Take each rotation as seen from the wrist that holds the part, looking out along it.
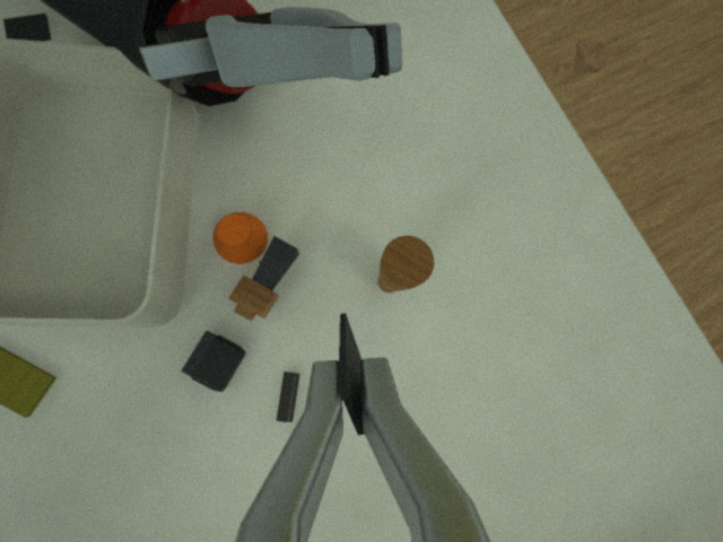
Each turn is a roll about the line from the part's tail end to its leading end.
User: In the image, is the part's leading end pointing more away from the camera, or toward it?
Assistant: away

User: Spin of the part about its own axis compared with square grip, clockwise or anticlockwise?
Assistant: anticlockwise

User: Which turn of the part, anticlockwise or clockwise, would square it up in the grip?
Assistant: clockwise
